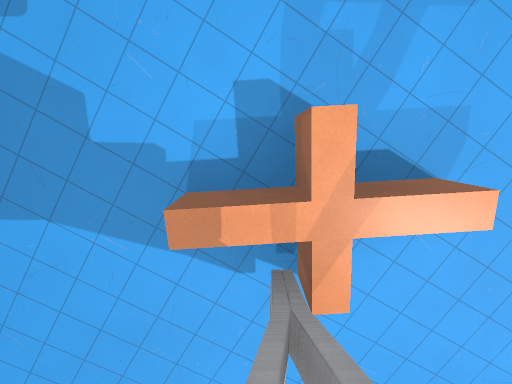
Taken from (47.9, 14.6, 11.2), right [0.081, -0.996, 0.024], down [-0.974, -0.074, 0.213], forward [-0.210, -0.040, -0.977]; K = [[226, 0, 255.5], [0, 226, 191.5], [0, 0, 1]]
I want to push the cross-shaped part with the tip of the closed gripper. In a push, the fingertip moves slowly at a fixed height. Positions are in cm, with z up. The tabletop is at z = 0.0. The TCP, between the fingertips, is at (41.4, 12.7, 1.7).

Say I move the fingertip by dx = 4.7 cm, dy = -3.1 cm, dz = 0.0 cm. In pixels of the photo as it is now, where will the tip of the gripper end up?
(361, 197)

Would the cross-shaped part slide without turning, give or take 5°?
No.
